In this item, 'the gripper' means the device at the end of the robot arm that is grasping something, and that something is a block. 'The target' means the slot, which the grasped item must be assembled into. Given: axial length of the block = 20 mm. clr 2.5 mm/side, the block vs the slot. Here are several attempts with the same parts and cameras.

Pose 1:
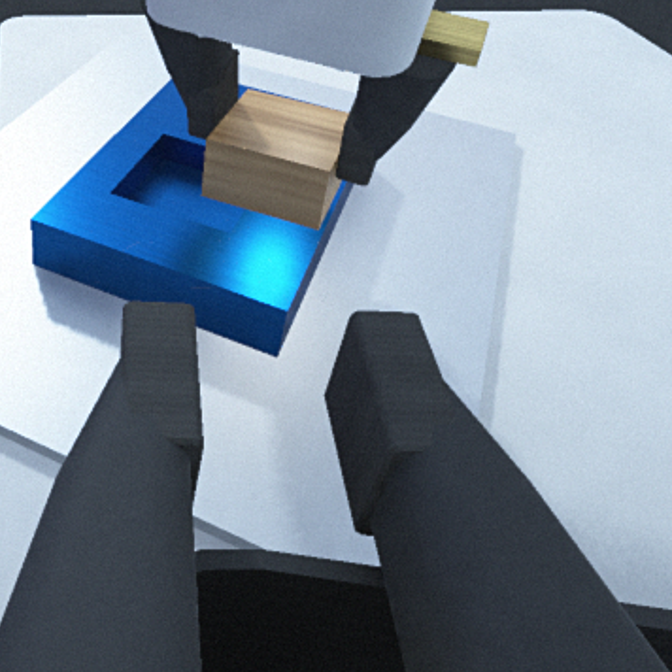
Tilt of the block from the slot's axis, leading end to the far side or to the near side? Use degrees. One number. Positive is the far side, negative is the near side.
-2

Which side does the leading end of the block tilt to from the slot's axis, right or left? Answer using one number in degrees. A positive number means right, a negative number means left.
1

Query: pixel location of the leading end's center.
[276, 182]

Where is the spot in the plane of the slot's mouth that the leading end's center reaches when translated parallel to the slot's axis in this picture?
[272, 204]

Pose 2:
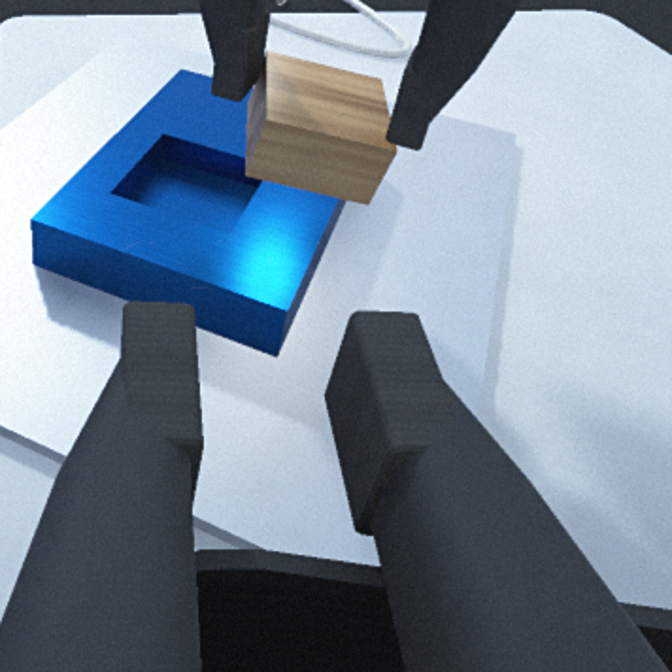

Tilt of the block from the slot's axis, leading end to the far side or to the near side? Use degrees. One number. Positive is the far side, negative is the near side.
4

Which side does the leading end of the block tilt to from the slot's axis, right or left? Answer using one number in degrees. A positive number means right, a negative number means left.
-10

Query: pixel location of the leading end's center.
[304, 151]

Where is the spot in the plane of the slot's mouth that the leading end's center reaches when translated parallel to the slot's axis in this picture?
[292, 209]

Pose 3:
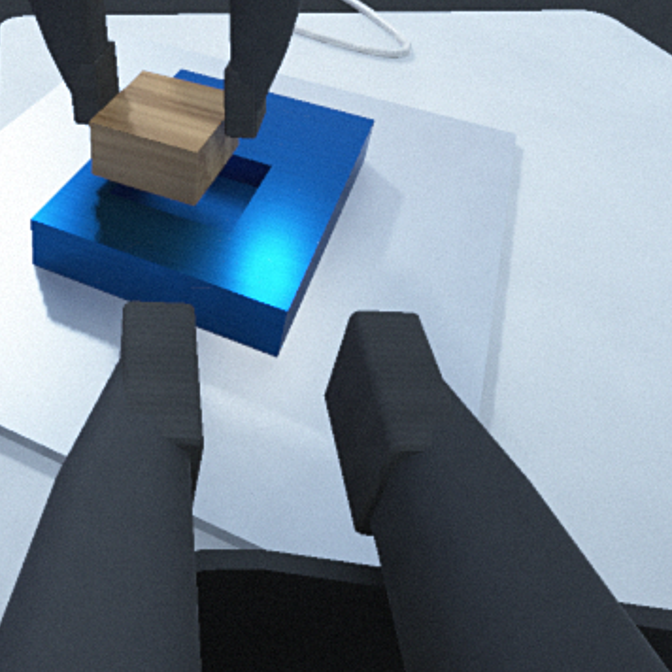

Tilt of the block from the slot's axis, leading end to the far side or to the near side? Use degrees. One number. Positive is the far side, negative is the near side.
2

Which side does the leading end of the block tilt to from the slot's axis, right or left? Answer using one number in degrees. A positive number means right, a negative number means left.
3

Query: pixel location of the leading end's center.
[167, 159]

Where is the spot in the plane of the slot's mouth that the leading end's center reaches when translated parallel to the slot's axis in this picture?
[166, 171]

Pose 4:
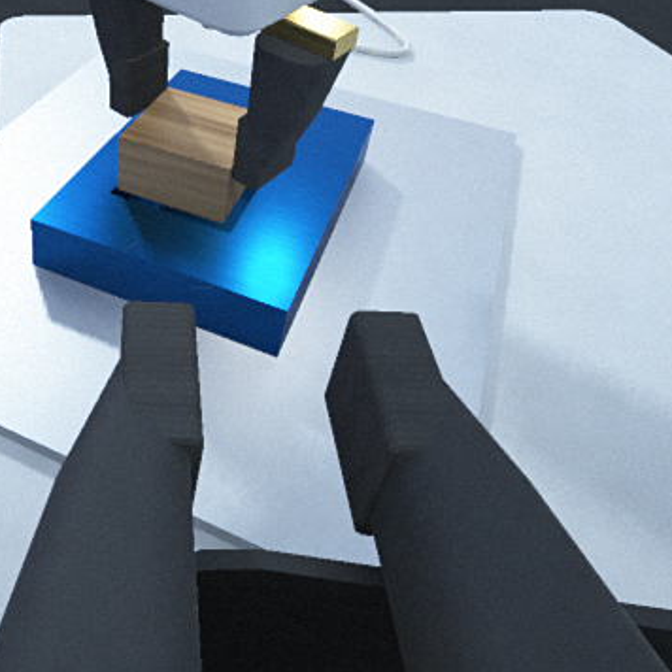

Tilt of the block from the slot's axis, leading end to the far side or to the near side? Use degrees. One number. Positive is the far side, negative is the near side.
0

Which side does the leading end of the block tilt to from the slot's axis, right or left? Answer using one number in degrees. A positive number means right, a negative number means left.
0

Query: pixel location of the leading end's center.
[191, 176]

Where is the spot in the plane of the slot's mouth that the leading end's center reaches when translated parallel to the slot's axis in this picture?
[191, 177]

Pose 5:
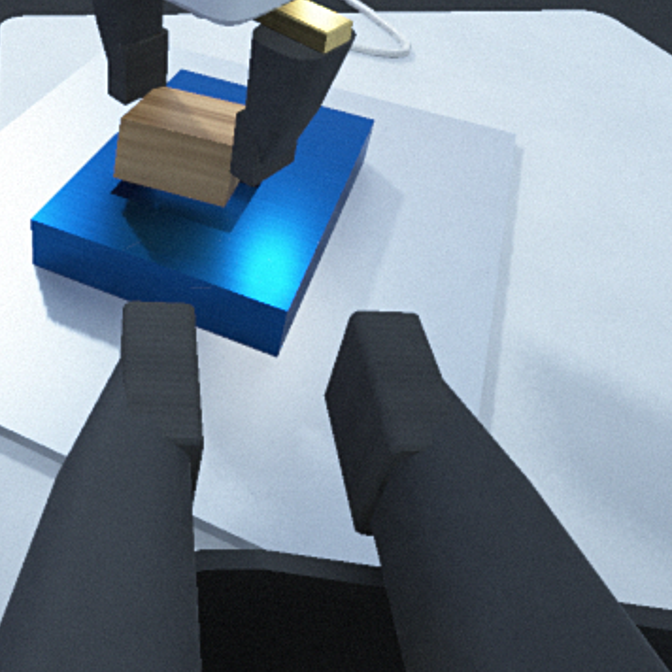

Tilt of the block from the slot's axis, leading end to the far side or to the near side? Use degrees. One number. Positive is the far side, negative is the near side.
-10

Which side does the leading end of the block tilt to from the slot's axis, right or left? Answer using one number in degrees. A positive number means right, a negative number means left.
-3

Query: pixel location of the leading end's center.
[184, 170]

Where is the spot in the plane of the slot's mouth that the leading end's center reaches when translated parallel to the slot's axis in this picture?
[183, 179]

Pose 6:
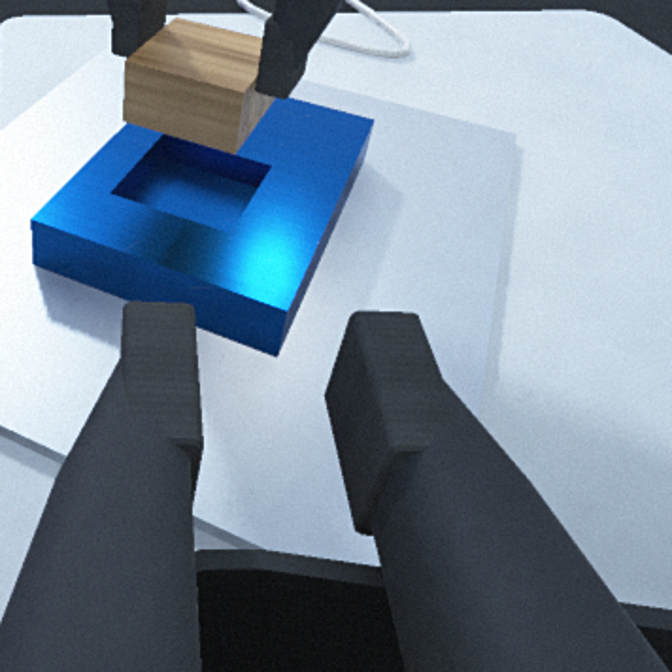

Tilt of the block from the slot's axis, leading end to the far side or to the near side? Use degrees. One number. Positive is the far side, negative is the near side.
0

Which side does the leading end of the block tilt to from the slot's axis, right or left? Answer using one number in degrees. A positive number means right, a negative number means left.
0

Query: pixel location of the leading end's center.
[200, 110]

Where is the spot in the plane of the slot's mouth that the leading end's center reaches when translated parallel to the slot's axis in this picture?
[193, 179]

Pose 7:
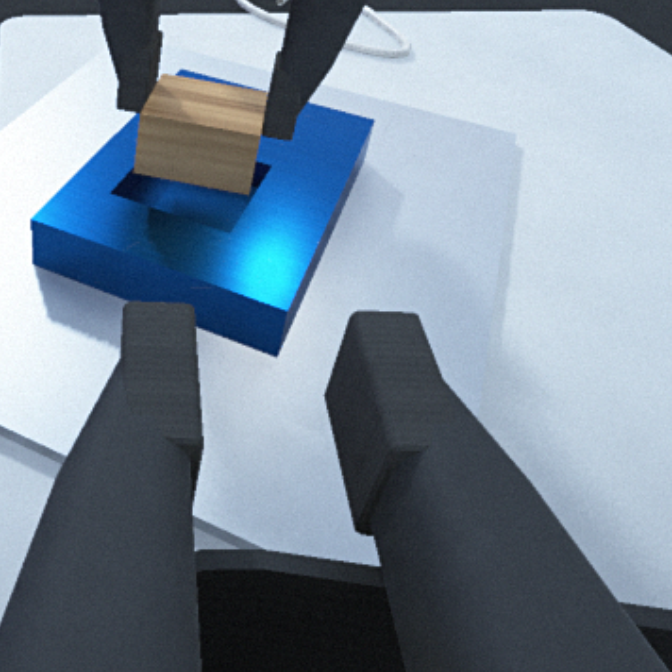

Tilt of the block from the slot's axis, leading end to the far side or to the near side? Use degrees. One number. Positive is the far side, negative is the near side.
-7

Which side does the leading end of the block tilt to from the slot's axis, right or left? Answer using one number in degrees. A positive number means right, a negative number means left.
-3

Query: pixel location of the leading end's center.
[198, 158]

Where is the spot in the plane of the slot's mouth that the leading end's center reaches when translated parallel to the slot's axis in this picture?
[197, 175]

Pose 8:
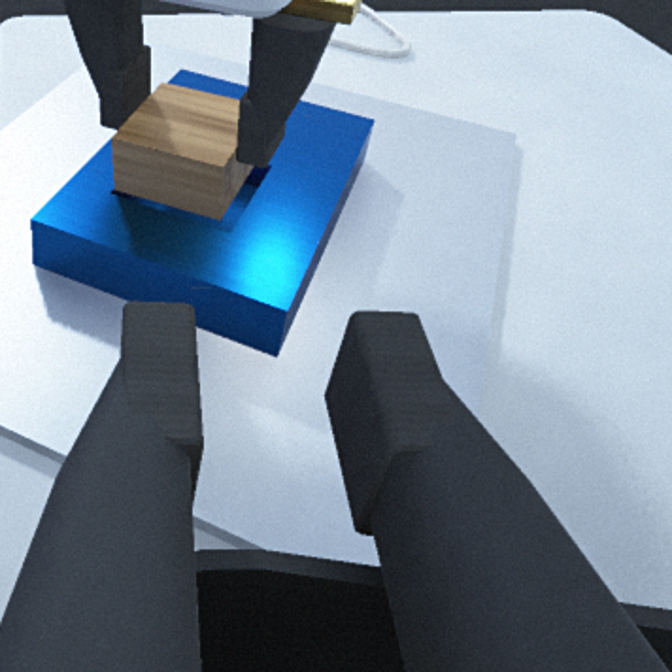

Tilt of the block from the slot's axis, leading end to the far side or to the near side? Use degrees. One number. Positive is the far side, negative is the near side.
2

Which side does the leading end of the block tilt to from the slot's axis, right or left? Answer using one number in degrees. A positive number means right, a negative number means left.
4

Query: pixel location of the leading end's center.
[188, 172]

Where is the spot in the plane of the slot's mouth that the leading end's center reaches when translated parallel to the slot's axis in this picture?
[188, 180]
